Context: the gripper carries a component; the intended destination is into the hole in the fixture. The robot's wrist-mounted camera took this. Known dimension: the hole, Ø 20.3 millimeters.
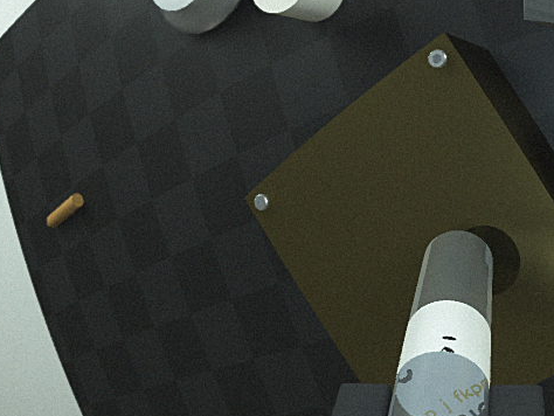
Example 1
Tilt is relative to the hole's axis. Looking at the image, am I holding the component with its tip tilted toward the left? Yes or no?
Yes
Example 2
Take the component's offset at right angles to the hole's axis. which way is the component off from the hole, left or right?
left
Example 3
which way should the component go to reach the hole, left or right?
right
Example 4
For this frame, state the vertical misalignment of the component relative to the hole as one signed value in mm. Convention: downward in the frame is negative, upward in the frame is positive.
+0.6 mm
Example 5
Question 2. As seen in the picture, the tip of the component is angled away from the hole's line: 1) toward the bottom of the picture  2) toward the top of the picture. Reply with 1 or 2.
2
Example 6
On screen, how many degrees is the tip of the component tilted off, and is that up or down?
15°, up
